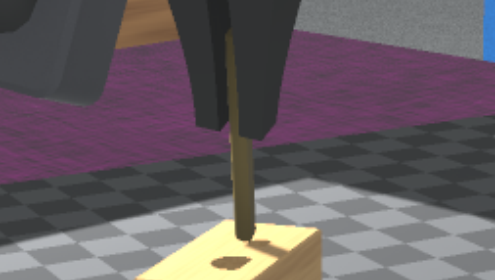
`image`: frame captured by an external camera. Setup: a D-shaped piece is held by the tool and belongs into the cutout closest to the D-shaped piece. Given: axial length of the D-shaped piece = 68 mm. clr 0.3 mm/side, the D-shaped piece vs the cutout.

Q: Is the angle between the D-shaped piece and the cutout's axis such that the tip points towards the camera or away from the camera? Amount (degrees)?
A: away, 18 degrees
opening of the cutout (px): (260, 243)
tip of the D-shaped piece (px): (247, 234)
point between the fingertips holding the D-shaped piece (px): (236, 126)
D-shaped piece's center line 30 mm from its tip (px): (243, 149)
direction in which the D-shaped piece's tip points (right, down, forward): [0.09, 0.83, 0.55]
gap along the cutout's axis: 2.3 mm
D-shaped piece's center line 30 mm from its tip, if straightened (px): (244, 137)
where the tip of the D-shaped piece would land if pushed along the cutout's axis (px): (247, 242)
